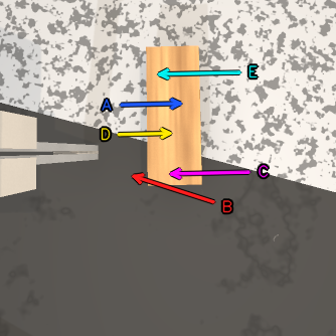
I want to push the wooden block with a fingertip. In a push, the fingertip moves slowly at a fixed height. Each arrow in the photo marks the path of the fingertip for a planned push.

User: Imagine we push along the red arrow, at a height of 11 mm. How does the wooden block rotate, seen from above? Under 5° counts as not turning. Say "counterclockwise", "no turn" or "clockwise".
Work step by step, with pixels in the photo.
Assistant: The push goes from (213, 201) to (133, 176).
In the photo, it goes mostly left.
The center of mass is at (175, 117).
The push's line passes below the center of mass.
Pushing left, below the center of mass, turns it clockwise.
Answer: clockwise
